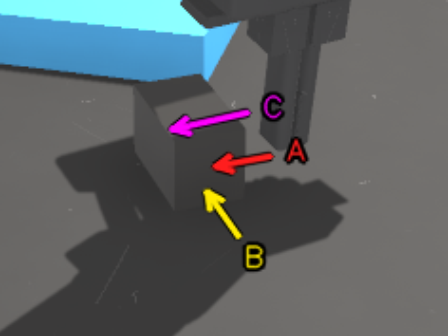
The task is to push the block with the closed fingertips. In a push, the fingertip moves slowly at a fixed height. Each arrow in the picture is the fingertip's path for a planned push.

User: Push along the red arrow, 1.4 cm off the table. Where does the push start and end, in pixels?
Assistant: From (270, 156) to (216, 166)

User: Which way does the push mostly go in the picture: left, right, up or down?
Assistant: left

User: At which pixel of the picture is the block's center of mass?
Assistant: (187, 140)

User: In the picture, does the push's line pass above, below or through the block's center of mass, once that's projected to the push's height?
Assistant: Below it

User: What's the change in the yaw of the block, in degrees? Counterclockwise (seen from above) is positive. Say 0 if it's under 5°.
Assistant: -26
